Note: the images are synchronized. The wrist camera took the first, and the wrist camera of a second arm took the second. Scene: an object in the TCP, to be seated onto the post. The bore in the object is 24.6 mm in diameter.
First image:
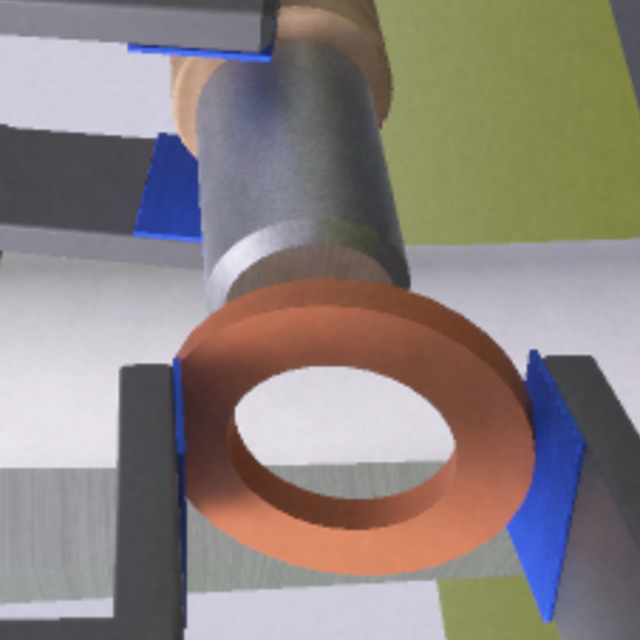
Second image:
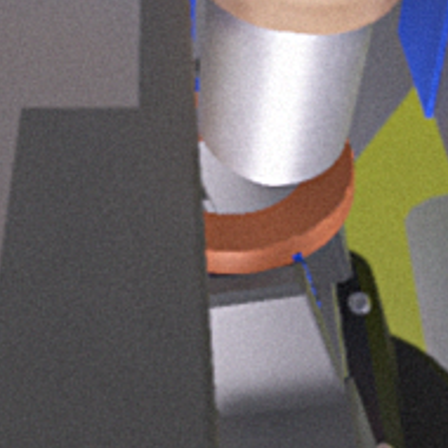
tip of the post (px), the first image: (309, 306)
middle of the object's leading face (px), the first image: (344, 422)
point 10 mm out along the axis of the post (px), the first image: (317, 371)
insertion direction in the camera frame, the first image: [0.00, -0.74, 0.67]
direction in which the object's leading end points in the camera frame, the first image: [0.23, -0.64, 0.73]
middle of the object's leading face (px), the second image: (233, 160)
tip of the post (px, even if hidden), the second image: (270, 127)
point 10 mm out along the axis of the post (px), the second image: (265, 164)
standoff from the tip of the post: 13 mm
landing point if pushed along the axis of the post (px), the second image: (239, 111)
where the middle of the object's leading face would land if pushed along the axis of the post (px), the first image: (331, 334)
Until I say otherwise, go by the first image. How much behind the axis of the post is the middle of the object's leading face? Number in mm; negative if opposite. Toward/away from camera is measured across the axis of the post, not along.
5
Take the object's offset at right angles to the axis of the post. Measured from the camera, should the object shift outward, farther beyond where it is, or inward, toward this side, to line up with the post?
Inward
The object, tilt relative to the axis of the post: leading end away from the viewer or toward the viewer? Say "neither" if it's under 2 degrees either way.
away
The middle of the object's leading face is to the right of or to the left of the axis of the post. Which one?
right
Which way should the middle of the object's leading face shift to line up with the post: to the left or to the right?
left
